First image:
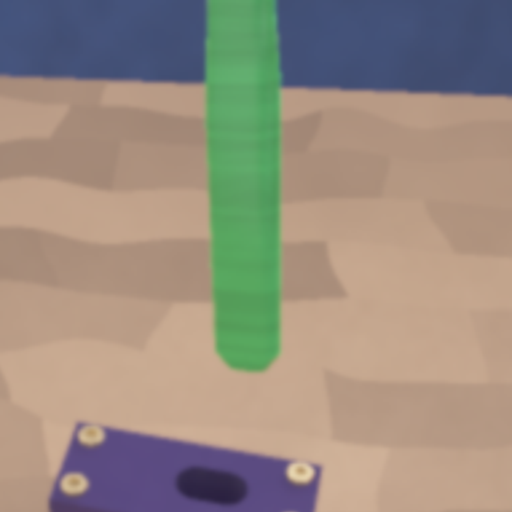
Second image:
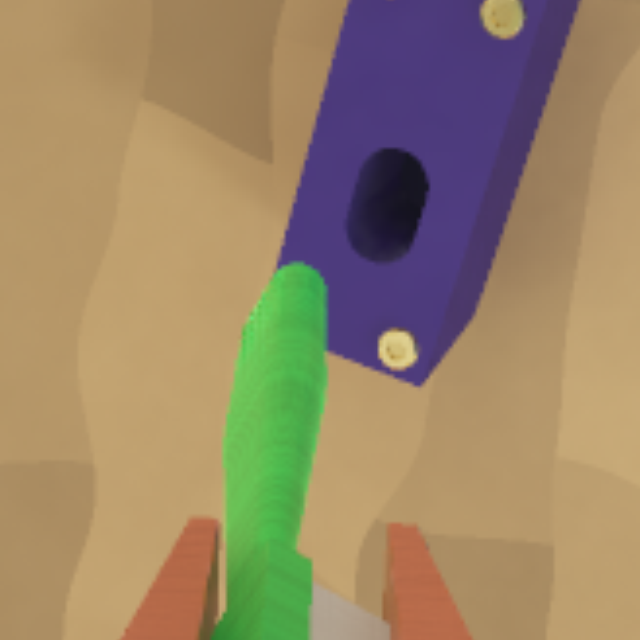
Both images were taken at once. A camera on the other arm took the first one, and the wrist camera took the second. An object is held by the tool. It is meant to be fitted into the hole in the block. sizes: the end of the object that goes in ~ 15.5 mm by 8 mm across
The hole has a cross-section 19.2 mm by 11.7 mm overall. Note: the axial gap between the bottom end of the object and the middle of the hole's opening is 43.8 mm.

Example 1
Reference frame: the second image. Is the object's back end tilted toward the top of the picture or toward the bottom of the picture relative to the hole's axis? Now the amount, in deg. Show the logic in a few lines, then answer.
Leading end at (284, 308)
50 mm back along its center line: (275, 401)
If it were straight, that would be at (152, 433)
The difference has a component of 36.2 px toward the top of the picture
At about 8.02 px/mm, that's 36.2 / 8.02 = 4.5 mm
Its back end leans asin(4.5 / 50) = 5° that way, so its leading end points toward the bottom of the picture
=> up, 5°
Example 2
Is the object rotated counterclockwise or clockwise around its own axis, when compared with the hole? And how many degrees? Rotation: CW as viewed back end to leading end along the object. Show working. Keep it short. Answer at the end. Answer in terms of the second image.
Across its leading end, its midline runs from (269, 300) to (298, 317)
Matched to the hole, that would run from (267, 304) to (300, 313)
So it's rolled about 14° clockwise
=> clockwise, 14°
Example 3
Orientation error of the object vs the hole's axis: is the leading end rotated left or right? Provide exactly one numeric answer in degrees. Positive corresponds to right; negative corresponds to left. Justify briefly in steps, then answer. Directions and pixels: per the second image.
Leading end at (284, 308)
50 mm back along its center line: (275, 401)
If it were straight, that would be at (152, 433)
The difference has a component of 118.6 px right
At about 8.08 px/mm, that's 118.6 / 8.08 = 14.7 mm
Its back end leans asin(14.7 / 50) = 17° that way, so its leading end points left
=> -17
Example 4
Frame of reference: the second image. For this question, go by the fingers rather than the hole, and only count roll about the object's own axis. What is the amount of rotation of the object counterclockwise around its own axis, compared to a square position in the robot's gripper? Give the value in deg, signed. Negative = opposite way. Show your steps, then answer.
Across its leading end, its midline runs from (269, 300) to (298, 317)
Square in the fingers, that would run from (267, 308) to (301, 309)
So it's rolled about 29° clockwise
=> -29
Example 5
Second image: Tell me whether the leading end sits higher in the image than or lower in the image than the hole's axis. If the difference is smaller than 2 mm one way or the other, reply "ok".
lower
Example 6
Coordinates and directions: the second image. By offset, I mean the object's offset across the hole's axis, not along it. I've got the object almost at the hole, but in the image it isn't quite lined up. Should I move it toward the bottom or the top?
top
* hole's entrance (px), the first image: (211, 485)
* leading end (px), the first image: (247, 367)
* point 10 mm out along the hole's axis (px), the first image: (215, 459)
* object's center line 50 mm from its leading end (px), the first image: (243, 139)
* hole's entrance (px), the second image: (386, 206)
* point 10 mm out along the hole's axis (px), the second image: (369, 222)
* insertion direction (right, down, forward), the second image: [0.26, -0.43, 0.86]
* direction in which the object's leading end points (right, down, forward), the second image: [-0.03, -0.36, 0.93]
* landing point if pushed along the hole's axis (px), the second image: (368, 229)
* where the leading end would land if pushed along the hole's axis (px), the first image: (228, 494)
